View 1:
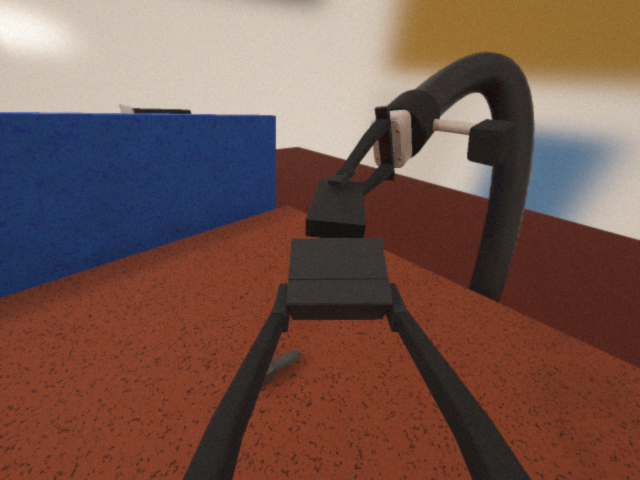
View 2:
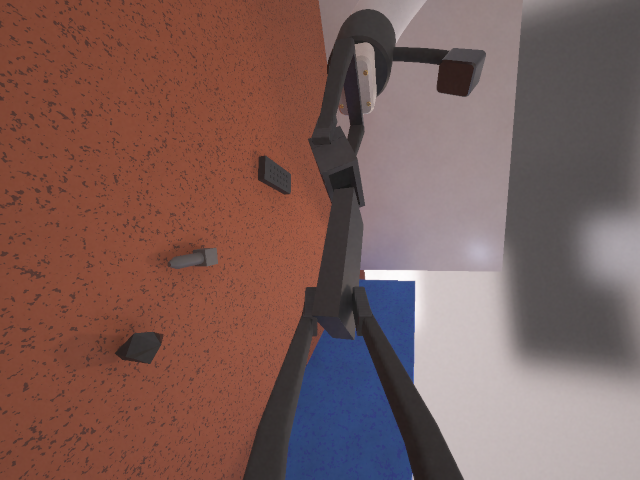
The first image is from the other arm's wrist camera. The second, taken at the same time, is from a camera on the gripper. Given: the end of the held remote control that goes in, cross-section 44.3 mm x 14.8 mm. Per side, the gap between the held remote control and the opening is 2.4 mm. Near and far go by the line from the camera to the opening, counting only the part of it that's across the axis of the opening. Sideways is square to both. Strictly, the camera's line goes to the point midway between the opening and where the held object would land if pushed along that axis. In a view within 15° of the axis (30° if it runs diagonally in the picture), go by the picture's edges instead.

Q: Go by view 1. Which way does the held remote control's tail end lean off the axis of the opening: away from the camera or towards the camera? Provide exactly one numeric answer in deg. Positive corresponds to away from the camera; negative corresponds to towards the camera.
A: 24
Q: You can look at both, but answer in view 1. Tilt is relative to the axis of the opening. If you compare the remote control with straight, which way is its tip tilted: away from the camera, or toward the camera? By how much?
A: Toward the camera, 24 degrees
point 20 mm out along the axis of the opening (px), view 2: (353, 208)
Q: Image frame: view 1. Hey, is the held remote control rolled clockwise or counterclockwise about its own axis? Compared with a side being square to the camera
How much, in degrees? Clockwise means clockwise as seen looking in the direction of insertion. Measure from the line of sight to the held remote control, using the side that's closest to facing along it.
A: clockwise, 2°
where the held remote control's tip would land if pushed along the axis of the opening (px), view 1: (335, 251)
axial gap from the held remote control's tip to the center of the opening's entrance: 18.3 mm
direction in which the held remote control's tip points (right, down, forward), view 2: [0.16, -0.82, 0.55]
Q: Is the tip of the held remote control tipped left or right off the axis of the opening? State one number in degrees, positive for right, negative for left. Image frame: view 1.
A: -5
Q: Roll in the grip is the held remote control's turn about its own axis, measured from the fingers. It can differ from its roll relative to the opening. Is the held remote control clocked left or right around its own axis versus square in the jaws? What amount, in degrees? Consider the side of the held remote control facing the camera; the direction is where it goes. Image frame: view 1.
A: right, 17°
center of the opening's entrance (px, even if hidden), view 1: (335, 249)
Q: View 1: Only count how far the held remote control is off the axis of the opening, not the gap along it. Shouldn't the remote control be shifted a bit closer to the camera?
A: Yes
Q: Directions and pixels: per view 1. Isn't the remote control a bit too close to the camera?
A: No
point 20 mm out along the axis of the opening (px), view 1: (334, 227)
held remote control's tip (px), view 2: (350, 208)
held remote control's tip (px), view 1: (334, 230)
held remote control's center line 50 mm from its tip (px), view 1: (338, 203)
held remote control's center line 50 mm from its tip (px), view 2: (343, 262)
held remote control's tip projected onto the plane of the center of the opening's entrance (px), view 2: (343, 192)
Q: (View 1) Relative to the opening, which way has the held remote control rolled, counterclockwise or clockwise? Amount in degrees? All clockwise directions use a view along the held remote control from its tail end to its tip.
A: counterclockwise, 2°
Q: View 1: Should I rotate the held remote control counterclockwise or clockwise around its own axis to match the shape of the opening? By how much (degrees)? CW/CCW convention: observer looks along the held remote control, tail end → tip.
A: clockwise, 2°
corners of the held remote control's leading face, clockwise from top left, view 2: (334, 189), (353, 187), (363, 225), (346, 226)
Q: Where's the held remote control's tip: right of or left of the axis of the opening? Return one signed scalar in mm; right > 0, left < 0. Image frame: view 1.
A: -0.1
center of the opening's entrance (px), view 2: (345, 191)
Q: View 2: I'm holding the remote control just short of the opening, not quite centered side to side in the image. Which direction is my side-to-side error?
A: Leftward.
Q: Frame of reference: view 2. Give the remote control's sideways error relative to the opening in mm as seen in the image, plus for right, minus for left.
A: -2.4 mm
